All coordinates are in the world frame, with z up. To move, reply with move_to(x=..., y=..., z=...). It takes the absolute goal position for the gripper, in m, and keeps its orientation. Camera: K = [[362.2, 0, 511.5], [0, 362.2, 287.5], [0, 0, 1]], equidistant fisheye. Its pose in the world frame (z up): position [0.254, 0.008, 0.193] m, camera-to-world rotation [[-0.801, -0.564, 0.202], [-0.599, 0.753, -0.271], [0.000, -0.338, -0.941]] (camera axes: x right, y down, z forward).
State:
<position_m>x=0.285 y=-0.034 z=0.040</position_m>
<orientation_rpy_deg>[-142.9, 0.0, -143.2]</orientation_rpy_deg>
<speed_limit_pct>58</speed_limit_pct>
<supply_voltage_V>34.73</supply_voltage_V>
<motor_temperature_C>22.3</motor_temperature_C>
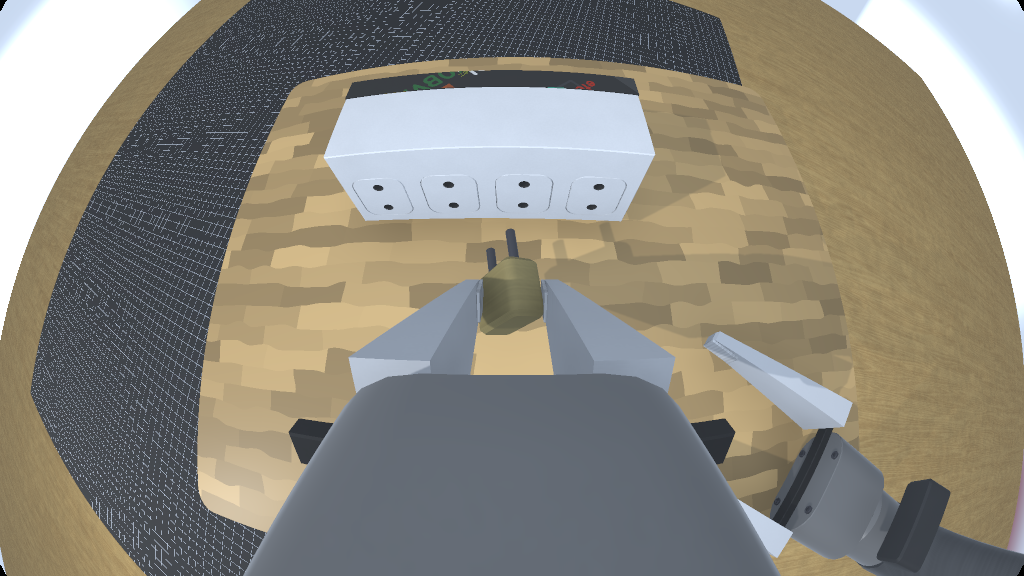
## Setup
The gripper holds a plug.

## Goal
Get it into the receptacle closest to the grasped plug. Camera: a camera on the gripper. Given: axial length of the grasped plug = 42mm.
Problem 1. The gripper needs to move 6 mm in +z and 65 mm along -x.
move_to(x=0.220, y=-0.034, z=0.046)
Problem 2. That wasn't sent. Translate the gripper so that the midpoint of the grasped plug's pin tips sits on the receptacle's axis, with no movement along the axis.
move_to(x=0.276, y=-0.041, z=0.037)
